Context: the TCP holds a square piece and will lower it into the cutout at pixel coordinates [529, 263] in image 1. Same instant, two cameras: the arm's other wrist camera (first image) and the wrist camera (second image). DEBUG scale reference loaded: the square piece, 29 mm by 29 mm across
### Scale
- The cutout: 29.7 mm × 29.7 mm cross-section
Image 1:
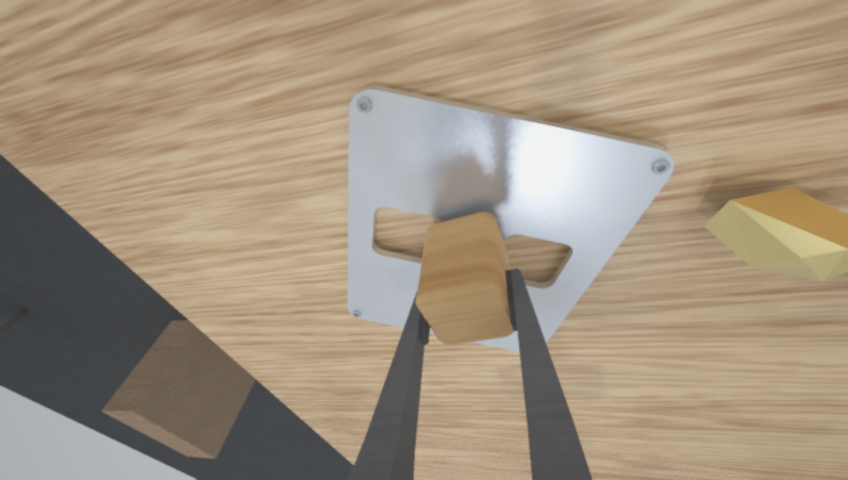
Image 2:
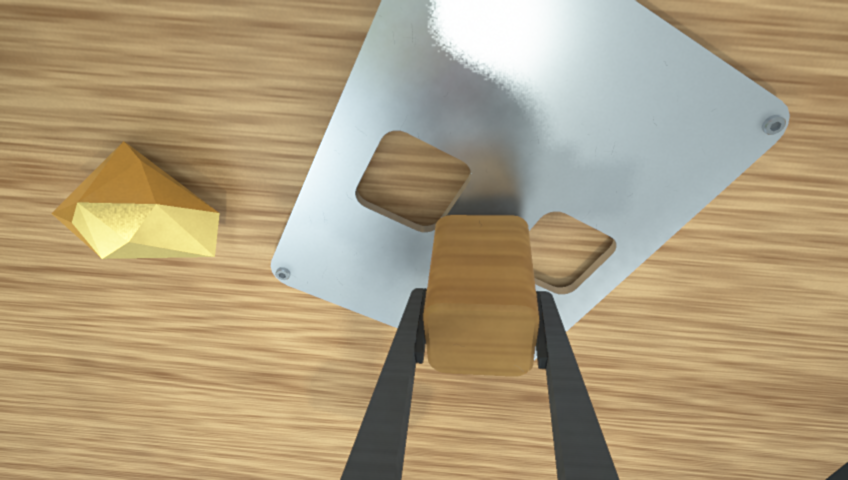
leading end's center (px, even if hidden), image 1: [467, 243]
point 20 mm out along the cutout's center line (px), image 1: [533, 298]
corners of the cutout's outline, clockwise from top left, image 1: [507, 231], [577, 246], [549, 290], [488, 277]
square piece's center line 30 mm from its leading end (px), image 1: [466, 297]
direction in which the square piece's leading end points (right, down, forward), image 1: [0.10, -0.64, 0.77]
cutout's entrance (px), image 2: [411, 185]
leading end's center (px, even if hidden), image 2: [481, 248]
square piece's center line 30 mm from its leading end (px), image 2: [480, 319]
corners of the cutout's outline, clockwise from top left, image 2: [388, 123], [478, 169], [431, 237], [349, 200]
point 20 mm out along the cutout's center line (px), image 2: [406, 222]
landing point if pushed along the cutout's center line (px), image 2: [480, 240]
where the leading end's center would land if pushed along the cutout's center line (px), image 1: [468, 236]

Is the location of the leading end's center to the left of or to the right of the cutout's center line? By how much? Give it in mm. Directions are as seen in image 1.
left, 26.0 mm

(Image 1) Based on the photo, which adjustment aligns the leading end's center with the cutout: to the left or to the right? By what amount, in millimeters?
right, 26.0 mm

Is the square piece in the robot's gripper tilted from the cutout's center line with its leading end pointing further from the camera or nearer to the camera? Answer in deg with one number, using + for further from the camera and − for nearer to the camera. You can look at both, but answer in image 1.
3

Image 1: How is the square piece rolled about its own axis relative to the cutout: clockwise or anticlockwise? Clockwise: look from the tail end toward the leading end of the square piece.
anticlockwise

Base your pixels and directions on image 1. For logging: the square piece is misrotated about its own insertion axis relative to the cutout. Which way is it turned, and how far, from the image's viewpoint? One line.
counterclockwise 32 degrees

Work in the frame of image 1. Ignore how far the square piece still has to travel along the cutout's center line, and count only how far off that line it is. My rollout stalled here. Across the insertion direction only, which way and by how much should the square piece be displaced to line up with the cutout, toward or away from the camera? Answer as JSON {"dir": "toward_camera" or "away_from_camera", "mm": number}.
{"dir": "away_from_camera", "mm": 16.5}

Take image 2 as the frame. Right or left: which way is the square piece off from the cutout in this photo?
It's off to the right.

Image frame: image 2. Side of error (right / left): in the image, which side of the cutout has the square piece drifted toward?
Right
